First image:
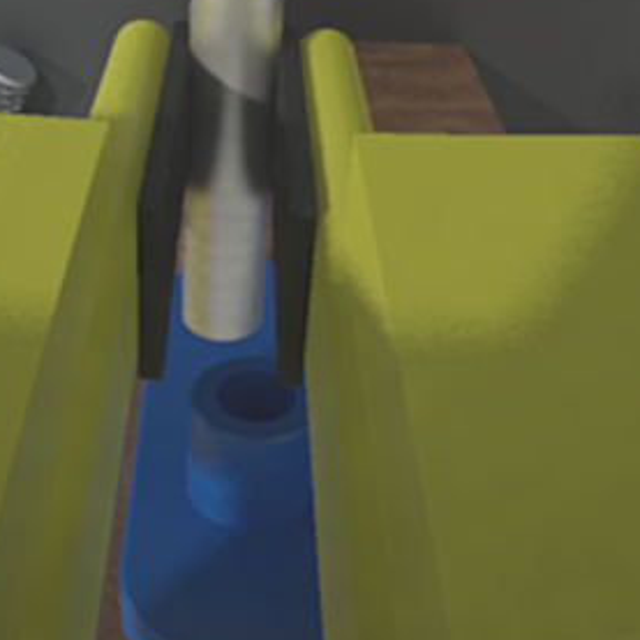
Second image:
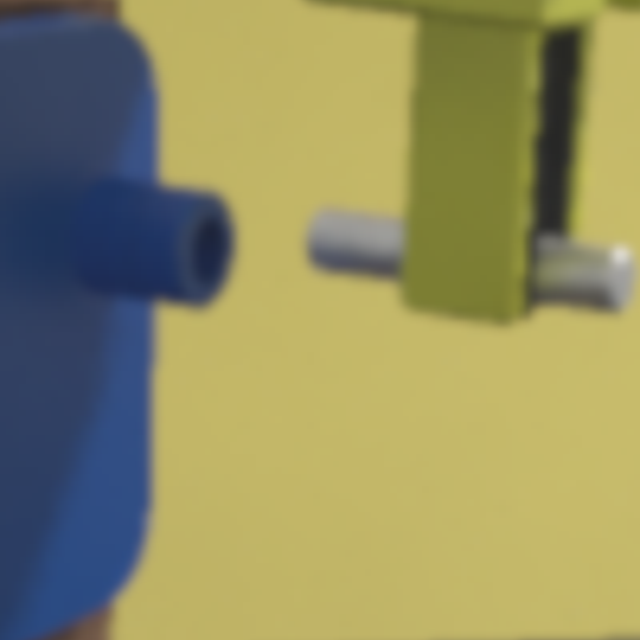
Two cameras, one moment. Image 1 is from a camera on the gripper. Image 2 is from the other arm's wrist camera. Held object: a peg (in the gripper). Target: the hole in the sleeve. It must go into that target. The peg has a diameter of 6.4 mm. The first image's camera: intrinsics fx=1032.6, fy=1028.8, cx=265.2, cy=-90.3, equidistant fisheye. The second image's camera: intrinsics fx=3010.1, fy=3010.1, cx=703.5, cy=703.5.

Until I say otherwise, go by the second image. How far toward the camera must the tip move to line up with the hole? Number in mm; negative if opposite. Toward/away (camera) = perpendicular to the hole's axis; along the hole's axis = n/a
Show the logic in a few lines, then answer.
The second image: tip at (317, 238), hole at (209, 250)
The first image: tip at (222, 320), hole at (256, 395)
Let g be the gap along the axis, d the offset away from the second image's camera, and s the offset downward in the second image
s ≈ -2.6 mm
In the second image it looks 10.2 mm out along the axis: 0.88 g + 0.48 d = 10.2
In the first image it looks -3.1 mm across the axis (right is positive): -0.99 d + 0.15 s = -3.1
Solving: g = 10.1 mm, d = 2.7 mm
Answer: 2.7
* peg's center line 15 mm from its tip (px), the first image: (229, 162)
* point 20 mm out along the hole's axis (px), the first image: (268, 207)
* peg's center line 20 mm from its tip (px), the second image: (503, 265)
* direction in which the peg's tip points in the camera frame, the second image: [-0.94, -0.17, 0.31]
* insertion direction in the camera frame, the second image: [-0.94, -0.17, 0.31]
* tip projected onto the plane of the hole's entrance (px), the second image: (225, 225)
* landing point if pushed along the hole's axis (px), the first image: (218, 409)
